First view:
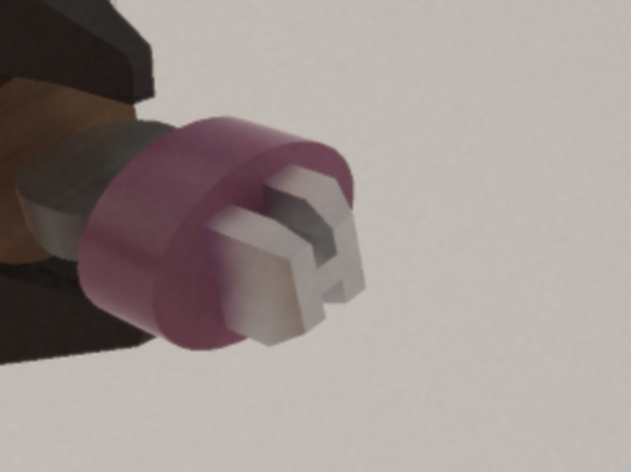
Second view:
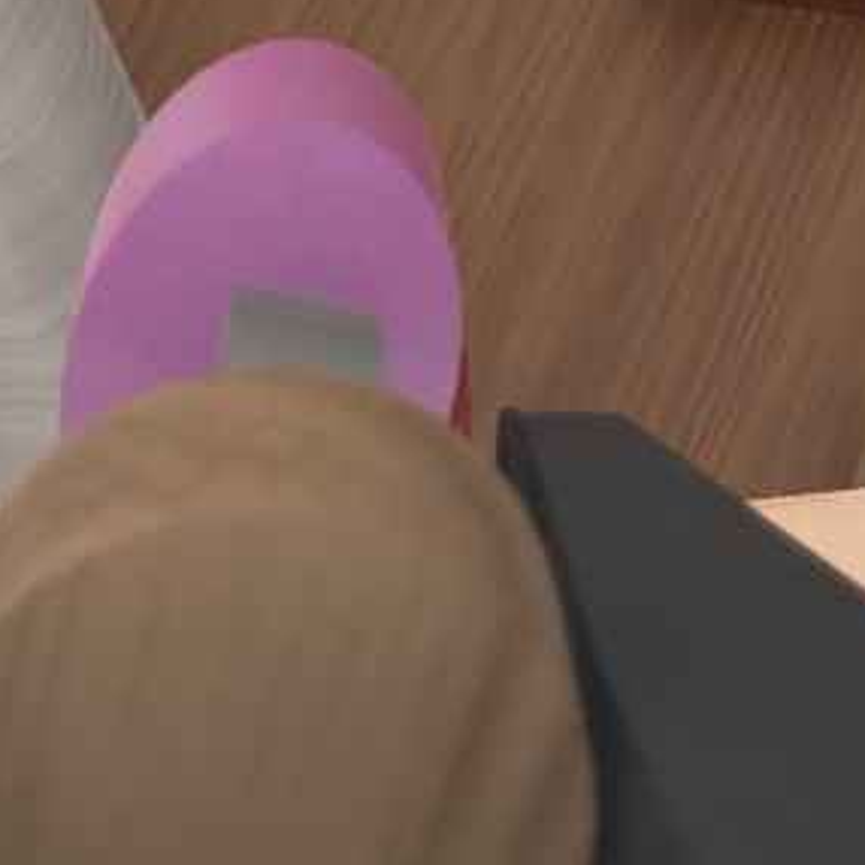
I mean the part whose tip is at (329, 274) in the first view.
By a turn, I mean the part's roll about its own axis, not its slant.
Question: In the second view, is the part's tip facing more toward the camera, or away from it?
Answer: Away

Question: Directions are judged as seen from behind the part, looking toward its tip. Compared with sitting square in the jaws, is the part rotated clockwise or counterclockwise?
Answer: Clockwise

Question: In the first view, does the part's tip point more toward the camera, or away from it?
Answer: Toward
